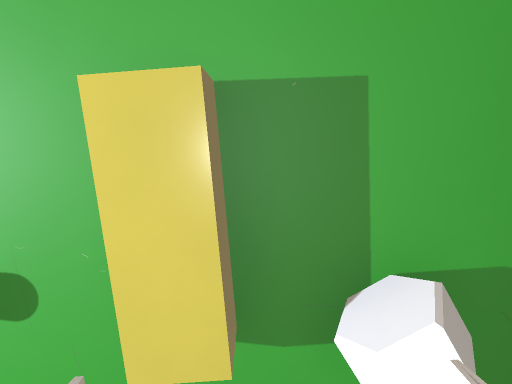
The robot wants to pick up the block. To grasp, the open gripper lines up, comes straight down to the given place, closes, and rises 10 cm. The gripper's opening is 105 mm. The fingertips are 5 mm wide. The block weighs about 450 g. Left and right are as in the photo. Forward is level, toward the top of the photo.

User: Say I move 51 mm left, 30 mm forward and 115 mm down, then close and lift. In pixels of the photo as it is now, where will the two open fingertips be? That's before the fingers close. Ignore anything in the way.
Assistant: [90, 200] and [263, 192]

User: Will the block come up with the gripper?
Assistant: Yes.

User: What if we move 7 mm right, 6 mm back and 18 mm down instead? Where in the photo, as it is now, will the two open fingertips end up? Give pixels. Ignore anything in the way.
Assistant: [132, 358] and [437, 345]

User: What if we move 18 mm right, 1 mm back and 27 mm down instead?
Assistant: [170, 331] and [455, 318]

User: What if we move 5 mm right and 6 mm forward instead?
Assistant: [102, 366] and [470, 350]

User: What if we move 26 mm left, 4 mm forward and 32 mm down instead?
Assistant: [56, 312] and [333, 299]
